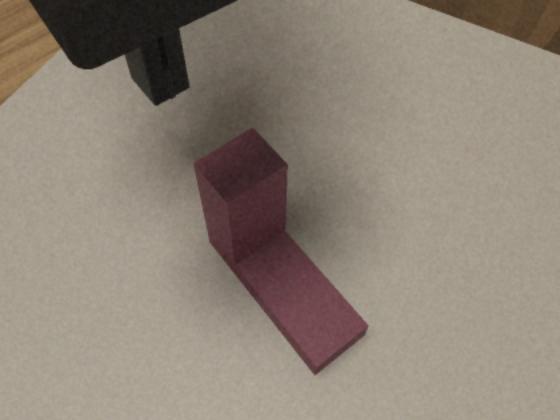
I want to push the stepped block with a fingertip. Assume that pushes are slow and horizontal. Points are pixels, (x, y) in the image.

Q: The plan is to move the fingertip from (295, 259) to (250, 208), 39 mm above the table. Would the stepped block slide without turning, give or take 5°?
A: Yes.
